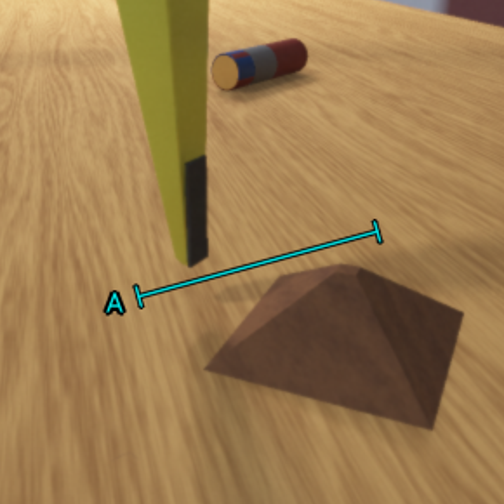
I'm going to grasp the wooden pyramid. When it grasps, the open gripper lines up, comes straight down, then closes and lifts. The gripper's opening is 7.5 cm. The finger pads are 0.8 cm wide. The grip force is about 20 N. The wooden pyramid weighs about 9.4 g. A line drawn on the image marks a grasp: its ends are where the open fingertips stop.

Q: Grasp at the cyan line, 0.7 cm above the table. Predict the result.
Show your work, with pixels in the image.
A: Open fingertips: (138, 296) and (377, 231)
Way in: clear.
Between the pads: nothing. They close 0.4 cm short of it.
Answer: The fingers miss it, and close on air.
